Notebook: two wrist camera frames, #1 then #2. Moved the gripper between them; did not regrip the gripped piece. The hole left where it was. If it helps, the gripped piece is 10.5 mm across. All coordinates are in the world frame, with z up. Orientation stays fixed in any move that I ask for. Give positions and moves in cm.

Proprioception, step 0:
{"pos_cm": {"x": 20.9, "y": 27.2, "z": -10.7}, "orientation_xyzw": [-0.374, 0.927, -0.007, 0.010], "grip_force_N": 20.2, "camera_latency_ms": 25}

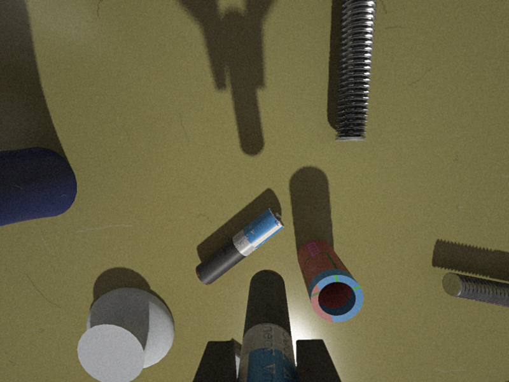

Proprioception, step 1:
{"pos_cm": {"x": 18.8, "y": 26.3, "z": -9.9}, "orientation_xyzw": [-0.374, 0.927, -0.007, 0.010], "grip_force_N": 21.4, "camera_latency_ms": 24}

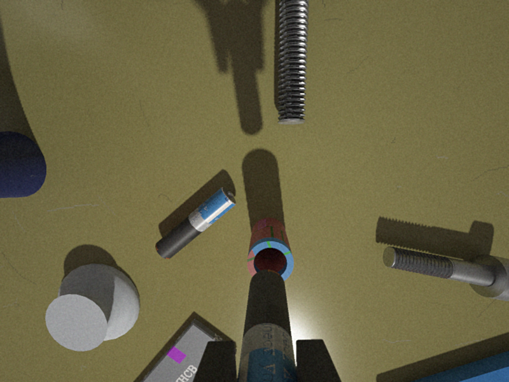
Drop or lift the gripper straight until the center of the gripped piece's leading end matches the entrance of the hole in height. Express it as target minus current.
{"x": 0.0, "y": 0.0, "z": -1.7}
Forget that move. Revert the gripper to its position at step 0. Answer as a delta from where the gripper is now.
{"x": 2.1, "y": 0.9, "z": -0.8}
